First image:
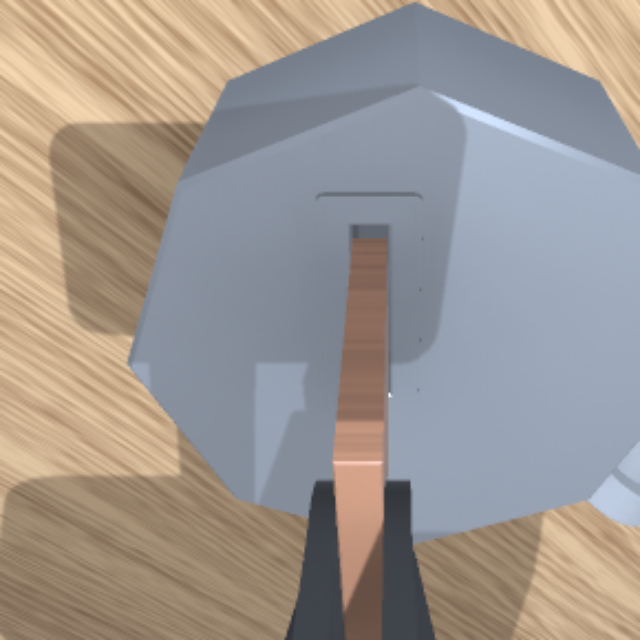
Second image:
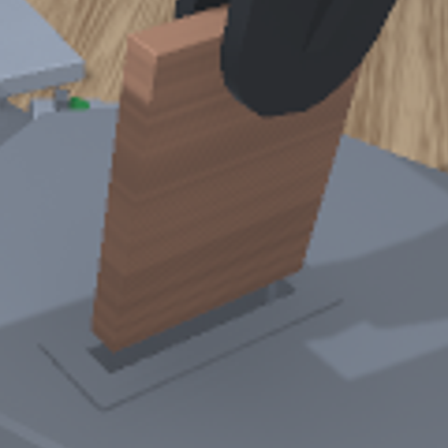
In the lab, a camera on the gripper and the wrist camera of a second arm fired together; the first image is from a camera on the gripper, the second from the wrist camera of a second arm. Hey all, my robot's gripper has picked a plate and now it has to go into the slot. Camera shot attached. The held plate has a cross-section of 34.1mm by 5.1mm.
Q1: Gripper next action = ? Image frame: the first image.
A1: It's lined up and straight, so slide it straight in.
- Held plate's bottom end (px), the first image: (372, 328)
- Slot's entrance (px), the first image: (371, 317)
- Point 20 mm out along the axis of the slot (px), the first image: (367, 403)
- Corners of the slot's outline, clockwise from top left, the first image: (351, 226), (387, 226), (389, 395), (358, 395)
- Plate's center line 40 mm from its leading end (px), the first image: (363, 540)
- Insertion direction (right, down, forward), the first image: [0.00, -0.58, 0.81]
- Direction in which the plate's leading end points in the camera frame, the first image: [0.00, -0.58, 0.82]
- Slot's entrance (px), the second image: (196, 316)
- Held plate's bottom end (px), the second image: (198, 300)
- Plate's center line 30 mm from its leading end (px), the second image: (240, 112)
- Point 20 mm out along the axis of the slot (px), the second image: (221, 200)
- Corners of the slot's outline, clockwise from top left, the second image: (87, 347), (273, 267), (298, 287), (110, 371)
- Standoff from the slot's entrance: 2.9 mm
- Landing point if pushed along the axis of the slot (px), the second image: (195, 316)
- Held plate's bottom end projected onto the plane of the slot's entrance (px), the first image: (372, 317)
